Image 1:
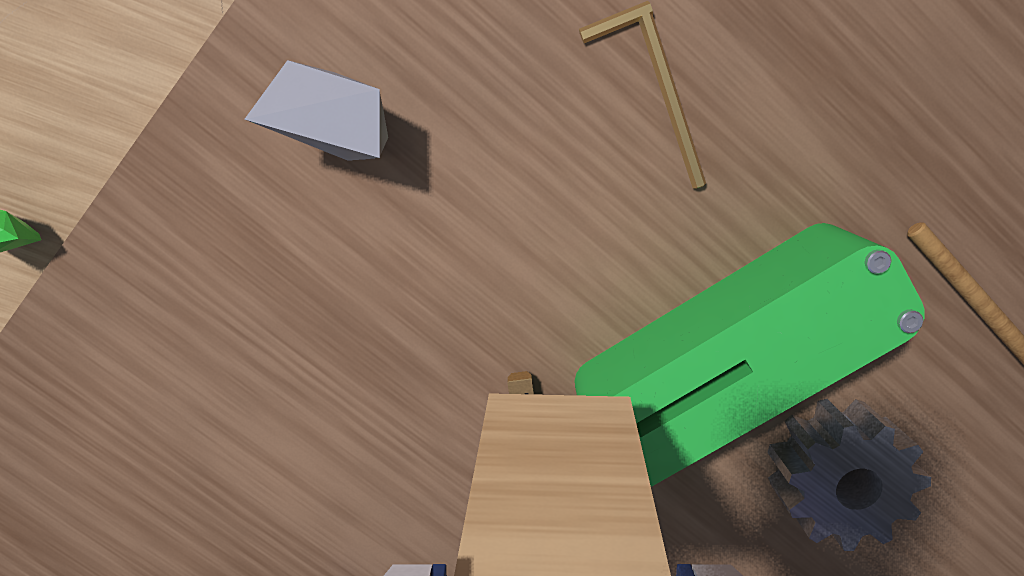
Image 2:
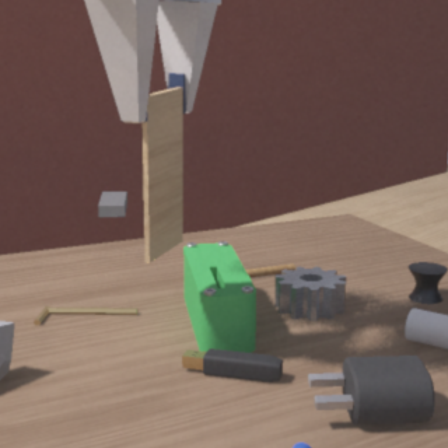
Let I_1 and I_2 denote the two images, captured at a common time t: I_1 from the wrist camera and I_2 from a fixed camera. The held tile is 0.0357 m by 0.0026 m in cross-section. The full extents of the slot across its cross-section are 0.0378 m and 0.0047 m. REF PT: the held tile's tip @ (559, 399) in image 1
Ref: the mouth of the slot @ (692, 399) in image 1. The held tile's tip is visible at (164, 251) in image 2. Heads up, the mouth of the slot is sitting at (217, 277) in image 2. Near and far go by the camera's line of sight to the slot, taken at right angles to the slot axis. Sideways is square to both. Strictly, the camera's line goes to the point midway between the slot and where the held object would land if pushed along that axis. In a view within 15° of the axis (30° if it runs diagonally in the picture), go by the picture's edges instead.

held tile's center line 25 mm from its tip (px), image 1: (559, 450)
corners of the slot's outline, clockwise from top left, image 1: (632, 425), (745, 359), (753, 372), (640, 437)
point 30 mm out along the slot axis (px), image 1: (720, 448)
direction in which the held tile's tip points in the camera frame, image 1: [0.05, -0.30, 0.95]
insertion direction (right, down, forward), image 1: [0.00, -0.27, 0.96]
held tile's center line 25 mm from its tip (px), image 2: (164, 206)
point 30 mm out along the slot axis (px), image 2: (217, 227)
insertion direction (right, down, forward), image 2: [-0.03, 0.97, 0.26]
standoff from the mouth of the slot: 25.3 mm
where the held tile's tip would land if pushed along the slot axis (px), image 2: (165, 297)
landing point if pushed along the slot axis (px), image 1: (553, 362)

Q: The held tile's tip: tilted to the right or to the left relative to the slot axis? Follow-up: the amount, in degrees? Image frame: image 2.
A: left, 0.5°

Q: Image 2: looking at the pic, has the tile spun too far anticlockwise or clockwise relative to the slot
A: clockwise

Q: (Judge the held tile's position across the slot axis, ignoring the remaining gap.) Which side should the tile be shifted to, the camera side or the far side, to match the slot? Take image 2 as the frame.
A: The far side, 31.0 mm.

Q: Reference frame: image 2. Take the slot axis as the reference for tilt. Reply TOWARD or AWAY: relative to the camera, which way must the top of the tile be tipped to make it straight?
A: AWAY

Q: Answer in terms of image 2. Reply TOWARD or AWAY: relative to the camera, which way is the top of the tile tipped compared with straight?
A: TOWARD
